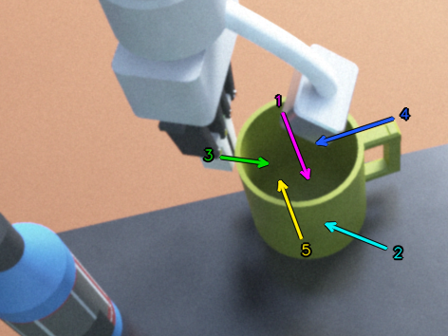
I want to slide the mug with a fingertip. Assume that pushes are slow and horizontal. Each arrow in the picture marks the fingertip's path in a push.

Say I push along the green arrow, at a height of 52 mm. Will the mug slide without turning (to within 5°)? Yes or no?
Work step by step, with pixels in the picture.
The push goes from [221, 157] to [266, 163].
In the picture, it goes mostly right.
The center of mass is at [313, 182]. Projected to the push's height, it's at [311, 170].
The push's line passes through the center of mass.
Pushing right, through the center of mass, slides it with almost no turn.
Answer: Yes
